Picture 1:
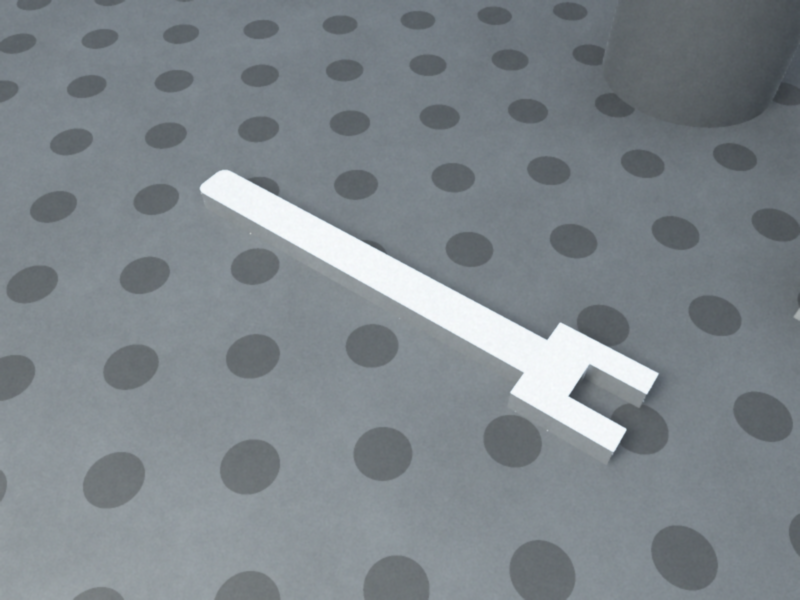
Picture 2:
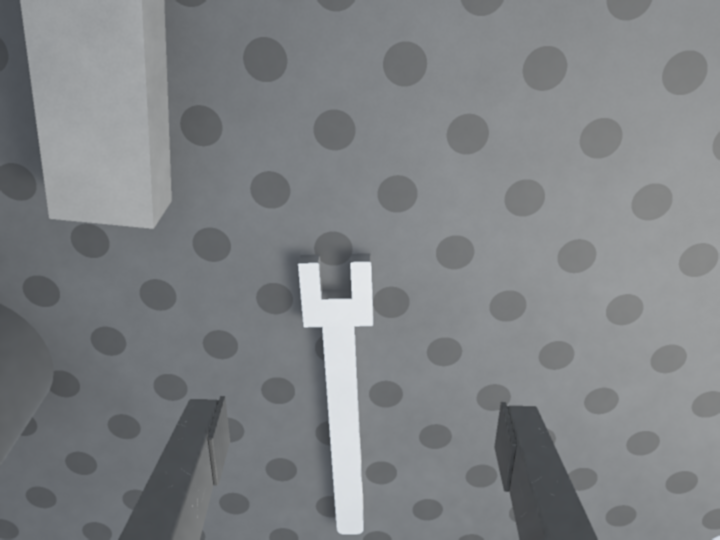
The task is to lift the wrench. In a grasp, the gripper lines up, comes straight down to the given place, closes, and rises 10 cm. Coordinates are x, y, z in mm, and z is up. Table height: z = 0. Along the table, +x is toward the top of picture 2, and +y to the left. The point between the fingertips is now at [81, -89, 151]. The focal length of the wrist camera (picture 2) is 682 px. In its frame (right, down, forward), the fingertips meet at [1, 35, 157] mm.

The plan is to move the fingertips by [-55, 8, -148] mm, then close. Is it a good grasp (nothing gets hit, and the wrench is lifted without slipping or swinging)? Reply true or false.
true
